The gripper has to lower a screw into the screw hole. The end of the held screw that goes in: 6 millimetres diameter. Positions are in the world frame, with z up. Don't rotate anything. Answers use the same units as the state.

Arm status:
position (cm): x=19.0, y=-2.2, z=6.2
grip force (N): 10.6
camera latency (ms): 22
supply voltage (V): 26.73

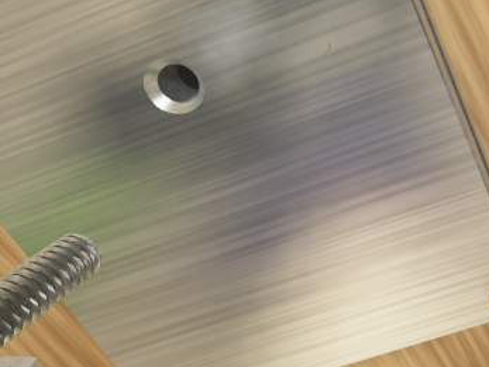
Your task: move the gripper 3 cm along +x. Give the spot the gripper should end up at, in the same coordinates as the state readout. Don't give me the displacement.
x=22.0, y=-2.2, z=6.2

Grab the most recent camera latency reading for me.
22 ms

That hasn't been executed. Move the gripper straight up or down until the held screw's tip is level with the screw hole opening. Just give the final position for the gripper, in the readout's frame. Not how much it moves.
x=19.0, y=-2.2, z=3.7
